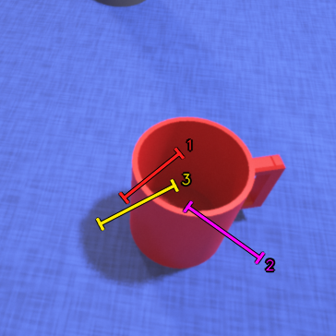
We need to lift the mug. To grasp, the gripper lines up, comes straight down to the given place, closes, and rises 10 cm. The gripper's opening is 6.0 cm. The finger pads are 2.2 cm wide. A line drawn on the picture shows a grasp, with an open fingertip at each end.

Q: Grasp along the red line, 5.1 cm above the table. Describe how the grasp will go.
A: A finger hits the mug on the way in.
